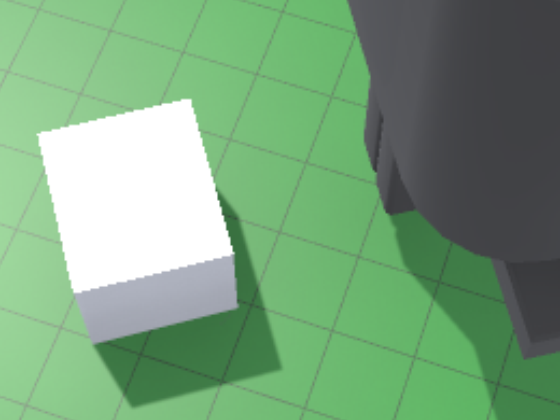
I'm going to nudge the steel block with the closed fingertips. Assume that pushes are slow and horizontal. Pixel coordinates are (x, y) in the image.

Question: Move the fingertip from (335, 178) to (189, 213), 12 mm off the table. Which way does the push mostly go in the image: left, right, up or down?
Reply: left

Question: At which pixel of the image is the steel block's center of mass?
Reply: (140, 223)

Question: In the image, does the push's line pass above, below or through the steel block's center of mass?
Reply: Through it

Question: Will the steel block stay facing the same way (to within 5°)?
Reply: Yes.
